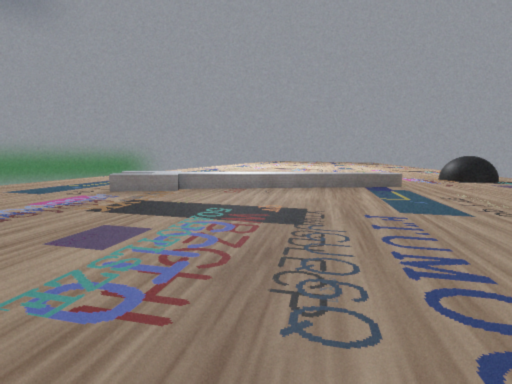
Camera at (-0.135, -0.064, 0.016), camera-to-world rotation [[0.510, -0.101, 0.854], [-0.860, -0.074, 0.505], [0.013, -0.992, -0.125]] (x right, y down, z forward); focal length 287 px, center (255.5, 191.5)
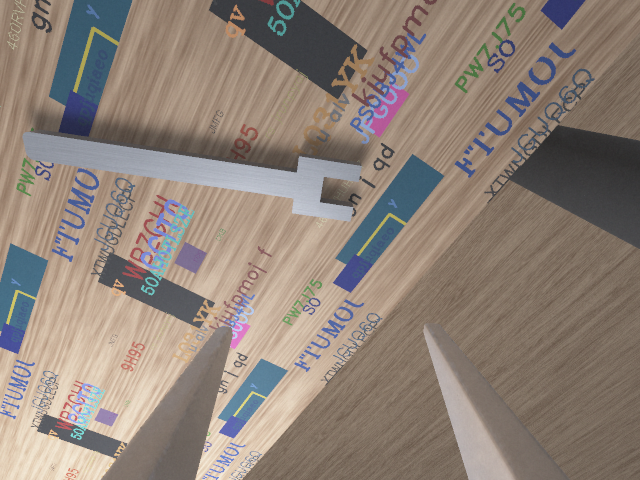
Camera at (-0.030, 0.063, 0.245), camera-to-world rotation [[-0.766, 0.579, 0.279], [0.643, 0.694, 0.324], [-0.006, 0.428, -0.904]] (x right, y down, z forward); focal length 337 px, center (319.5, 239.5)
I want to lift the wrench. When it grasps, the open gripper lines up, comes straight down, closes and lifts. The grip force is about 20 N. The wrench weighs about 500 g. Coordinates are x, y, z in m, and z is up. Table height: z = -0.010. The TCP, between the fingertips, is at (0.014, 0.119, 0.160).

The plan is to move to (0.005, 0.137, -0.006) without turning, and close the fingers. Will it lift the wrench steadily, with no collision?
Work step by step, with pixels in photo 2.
Open fingertips: (309, 195) and (388, 193)
Their height above the table: 0.004 m
Way in: a finger hits the wrench at (307, 195).
Answer: No

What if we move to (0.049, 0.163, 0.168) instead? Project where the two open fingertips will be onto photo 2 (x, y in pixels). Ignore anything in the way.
(247, 465) and (413, 464)

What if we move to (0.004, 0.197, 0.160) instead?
(397, 439) and (557, 437)
